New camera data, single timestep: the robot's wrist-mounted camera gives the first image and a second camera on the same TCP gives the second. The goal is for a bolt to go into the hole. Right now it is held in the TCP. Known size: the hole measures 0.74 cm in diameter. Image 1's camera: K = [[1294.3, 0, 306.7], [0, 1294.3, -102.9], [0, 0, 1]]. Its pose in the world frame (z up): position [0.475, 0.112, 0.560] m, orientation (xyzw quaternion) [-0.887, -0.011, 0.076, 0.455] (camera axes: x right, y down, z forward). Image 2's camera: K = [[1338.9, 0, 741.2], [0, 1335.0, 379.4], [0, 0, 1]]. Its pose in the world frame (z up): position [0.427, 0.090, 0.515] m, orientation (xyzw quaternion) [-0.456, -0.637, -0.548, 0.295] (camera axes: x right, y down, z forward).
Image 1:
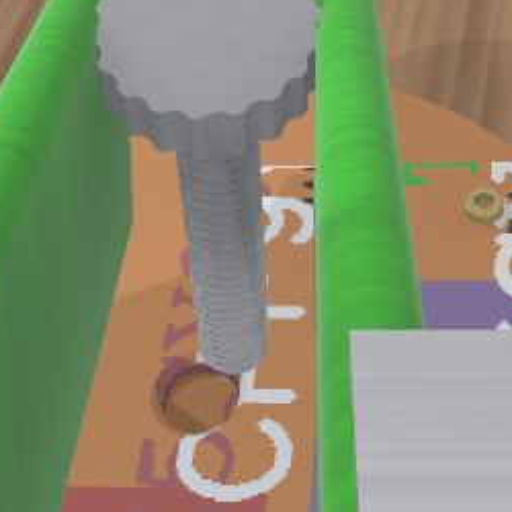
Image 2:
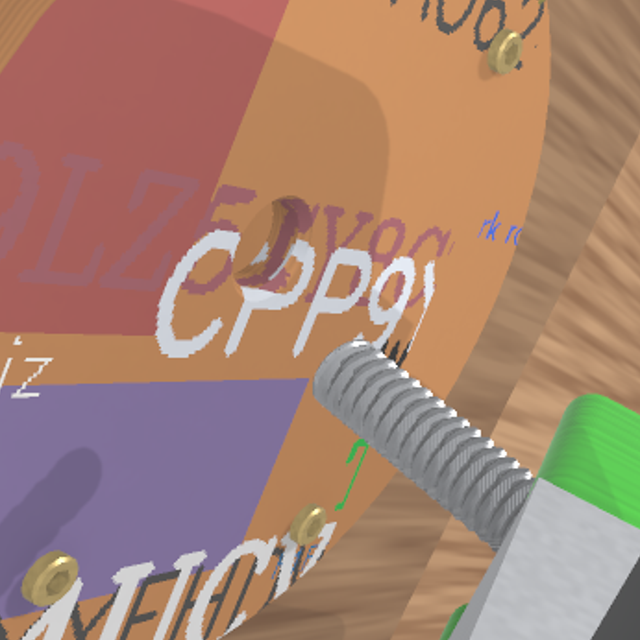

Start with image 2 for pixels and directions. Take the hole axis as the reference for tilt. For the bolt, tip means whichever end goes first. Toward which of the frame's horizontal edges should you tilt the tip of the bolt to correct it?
Toward the bottom edge

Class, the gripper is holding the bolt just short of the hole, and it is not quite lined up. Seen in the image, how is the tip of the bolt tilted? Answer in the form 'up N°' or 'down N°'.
up 9.7°

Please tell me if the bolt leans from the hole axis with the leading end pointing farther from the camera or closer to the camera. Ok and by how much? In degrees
farther, 6.7°

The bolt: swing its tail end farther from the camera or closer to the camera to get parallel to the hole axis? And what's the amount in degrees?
farther, 6.7°

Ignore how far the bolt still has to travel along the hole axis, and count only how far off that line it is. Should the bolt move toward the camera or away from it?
away

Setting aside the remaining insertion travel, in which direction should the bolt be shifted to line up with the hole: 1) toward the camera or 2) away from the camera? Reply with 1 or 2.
2
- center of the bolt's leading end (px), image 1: [234, 343]
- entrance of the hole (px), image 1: [198, 392]
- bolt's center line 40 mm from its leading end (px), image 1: [209, 49]
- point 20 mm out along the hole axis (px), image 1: [156, 250]
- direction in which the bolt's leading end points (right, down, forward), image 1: [0.00, 0.71, 0.70]
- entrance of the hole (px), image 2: [273, 249]
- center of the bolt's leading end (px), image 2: [342, 370]
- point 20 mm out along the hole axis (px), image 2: [488, 358]
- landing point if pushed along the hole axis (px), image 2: [229, 311]
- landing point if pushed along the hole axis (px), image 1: [252, 415]

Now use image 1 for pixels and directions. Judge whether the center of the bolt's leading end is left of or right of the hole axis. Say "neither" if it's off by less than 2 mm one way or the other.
right

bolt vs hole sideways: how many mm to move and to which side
4.2 mm, left
